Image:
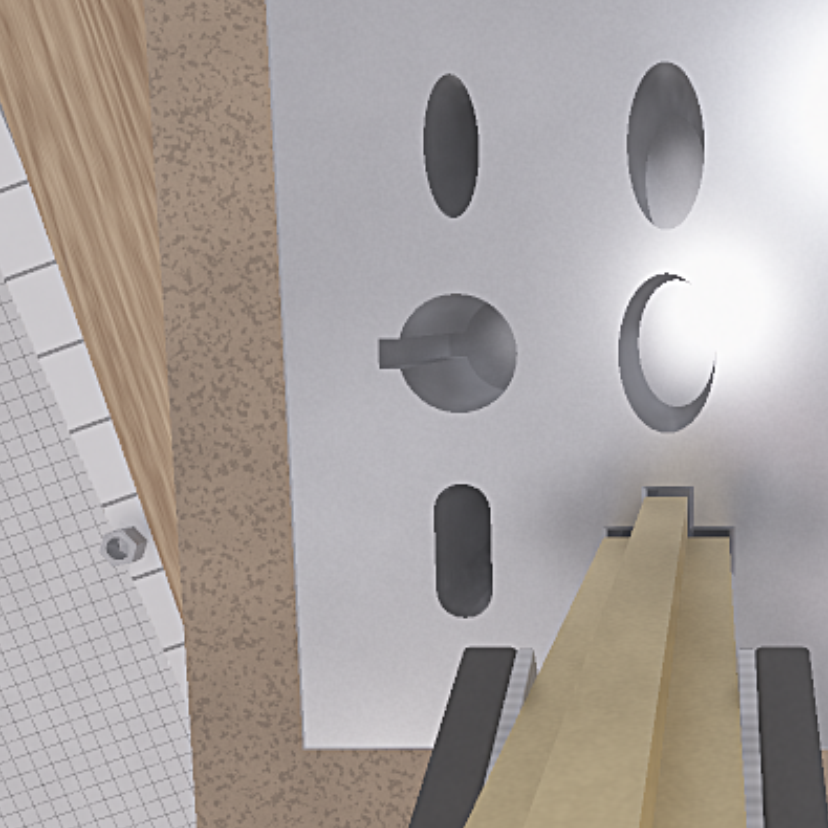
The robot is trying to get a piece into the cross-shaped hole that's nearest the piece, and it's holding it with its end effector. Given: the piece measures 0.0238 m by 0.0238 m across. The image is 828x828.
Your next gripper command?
It's lined up and straight, so guide it straight in.
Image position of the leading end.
(666, 557)
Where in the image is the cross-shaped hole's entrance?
(668, 551)
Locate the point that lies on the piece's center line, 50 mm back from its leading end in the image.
(645, 665)
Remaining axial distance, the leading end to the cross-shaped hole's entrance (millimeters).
4 mm
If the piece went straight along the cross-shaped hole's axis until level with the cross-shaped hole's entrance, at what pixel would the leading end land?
(667, 552)
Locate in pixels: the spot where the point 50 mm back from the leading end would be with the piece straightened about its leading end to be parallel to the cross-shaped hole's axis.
(645, 665)
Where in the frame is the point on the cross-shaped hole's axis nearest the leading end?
(667, 556)
